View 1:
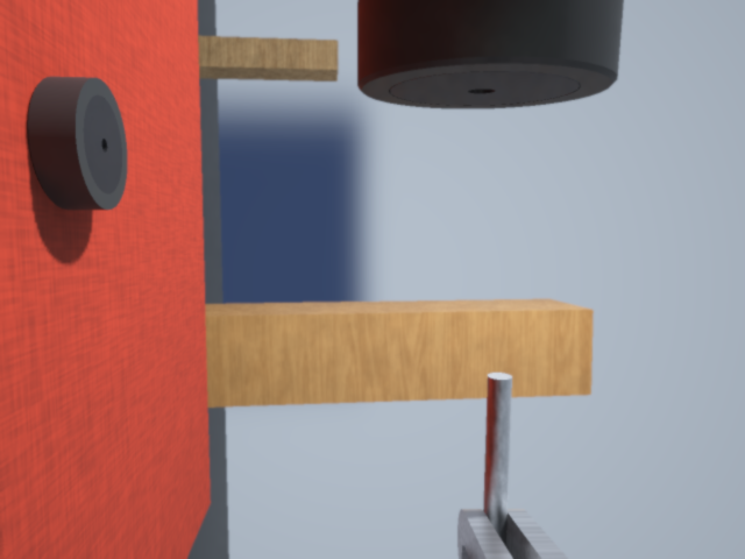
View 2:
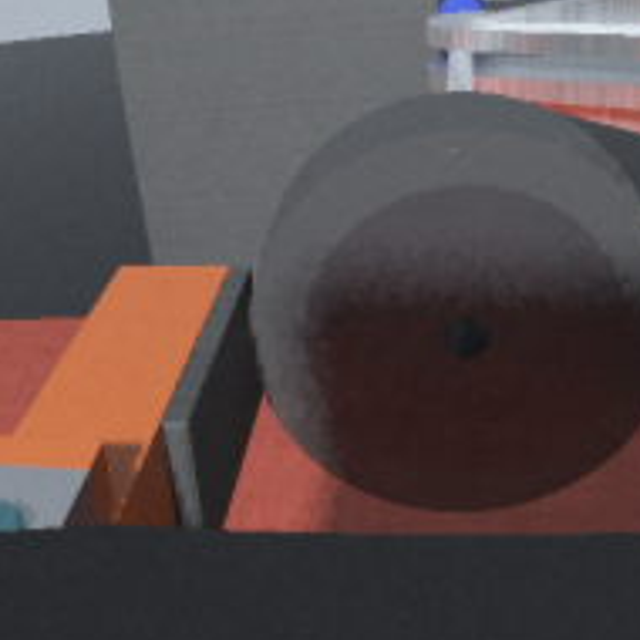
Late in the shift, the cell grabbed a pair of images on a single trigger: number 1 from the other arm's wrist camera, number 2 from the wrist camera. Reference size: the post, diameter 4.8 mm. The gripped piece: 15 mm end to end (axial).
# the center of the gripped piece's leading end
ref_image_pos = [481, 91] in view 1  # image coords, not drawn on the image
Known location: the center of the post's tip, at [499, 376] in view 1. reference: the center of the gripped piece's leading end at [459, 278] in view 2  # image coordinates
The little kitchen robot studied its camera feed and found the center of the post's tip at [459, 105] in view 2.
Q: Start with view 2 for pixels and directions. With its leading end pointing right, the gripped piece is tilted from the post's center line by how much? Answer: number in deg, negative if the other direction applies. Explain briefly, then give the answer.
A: Leading end at [459, 278]
10 mm back along its center line: [464, 315]
If it were straight, that would be at [459, 316]
The difference has a component of 4.5 px right
At about 9.0 px/mm, that's 4.5 / 9.0 = 0.5 mm
Its tail end leans asin(0.5 / 10) = 3° that way, so its leading end points left
Final answer: -3
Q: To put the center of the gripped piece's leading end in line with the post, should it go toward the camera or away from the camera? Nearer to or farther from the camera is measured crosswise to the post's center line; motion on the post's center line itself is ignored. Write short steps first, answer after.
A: View 2: leading end at [459, 278], post at [459, 105]
View 1: leading end at [481, 91], post at [499, 376]
Let g be the gap along the axis, d the offset away from view 2's camera, and s the offset to the right in view 2
s ≈ 0.4 mm
In view 2 it looks 20.5 mm out along the axis: 0.28 g + 0.96 d = 20.5
In view 1 it looks 52.3 mm out along the axis: 0.96 g - 0.07 d - 0.27 s = 52.3
Solving: g = 55.0 mm, d = 5.3 mm
Final answer: Toward
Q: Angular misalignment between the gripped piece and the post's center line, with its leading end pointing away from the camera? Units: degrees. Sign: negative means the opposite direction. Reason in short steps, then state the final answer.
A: If it were straight, the gripped piece would be seen about 25° from end-on
It's seen about 25° from end-on
Its tail end leans 25 - 25 = 0°
Final answer: 0
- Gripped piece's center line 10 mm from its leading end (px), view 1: [483, 34]
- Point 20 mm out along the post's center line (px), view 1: [503, 276]
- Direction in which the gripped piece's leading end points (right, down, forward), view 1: [-0.01, 0.99, 0.17]
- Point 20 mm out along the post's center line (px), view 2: [458, 144]
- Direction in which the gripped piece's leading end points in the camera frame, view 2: [-0.05, -0.37, 0.93]
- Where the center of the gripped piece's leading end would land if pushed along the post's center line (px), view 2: [461, 137]
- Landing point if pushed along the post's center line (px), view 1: [473, 376]
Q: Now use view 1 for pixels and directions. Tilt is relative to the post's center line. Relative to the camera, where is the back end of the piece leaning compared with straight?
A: Toward the camera
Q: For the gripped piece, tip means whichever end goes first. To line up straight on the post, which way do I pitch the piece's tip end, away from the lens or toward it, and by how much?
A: Toward the lens, 3°
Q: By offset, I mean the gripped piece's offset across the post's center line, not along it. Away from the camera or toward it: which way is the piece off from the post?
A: toward
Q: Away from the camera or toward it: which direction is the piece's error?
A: Toward the camera.
